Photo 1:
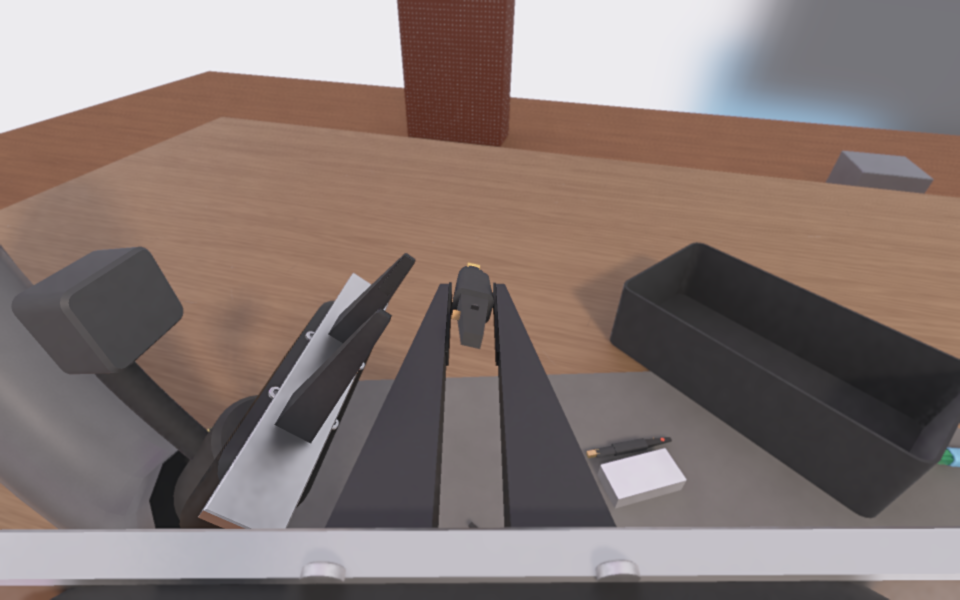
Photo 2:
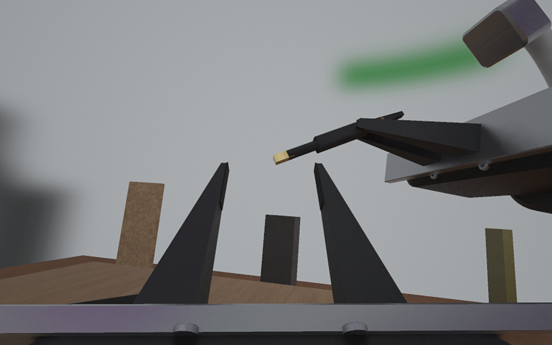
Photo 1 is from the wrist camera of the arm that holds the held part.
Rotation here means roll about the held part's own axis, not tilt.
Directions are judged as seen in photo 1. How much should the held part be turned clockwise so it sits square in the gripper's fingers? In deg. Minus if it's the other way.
-13
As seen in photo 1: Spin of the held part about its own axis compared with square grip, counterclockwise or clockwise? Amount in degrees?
13° clockwise
